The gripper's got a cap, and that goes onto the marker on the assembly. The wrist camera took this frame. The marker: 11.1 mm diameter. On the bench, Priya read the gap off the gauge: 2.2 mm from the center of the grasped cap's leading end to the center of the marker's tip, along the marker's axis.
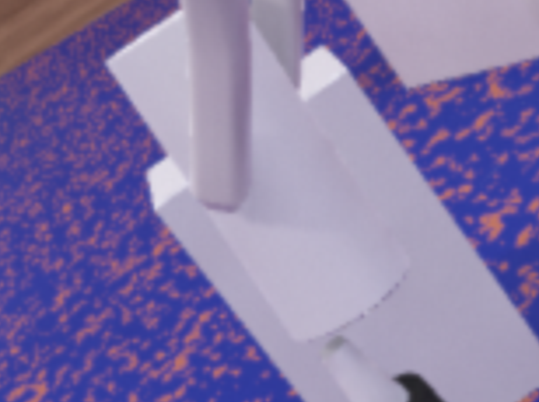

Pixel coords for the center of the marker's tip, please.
(331, 347)

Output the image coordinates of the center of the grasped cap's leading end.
(351, 299)

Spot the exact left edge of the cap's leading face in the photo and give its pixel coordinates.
(293, 339)

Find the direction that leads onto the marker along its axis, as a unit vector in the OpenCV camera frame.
[0.64, 0.74, 0.23]

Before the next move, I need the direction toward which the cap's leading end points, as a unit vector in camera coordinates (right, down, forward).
[0.55, 0.83, 0.10]

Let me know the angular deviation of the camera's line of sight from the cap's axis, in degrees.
73°

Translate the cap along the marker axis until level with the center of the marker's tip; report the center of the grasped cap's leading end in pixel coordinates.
(364, 313)

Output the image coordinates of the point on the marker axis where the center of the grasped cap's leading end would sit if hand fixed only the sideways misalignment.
(318, 332)

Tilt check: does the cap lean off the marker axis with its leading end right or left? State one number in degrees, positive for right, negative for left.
-8

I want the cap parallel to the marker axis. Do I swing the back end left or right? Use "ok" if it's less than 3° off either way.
Left

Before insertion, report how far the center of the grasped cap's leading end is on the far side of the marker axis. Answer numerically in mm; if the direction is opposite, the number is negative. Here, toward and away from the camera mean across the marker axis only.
0.7

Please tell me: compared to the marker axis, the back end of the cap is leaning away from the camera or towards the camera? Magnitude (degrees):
Away, 7°

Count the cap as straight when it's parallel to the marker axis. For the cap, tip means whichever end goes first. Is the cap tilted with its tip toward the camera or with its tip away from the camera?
It's tilted 7° with its tip toward the camera.

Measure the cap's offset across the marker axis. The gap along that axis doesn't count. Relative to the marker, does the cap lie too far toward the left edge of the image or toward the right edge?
It lies too far toward the right edge.
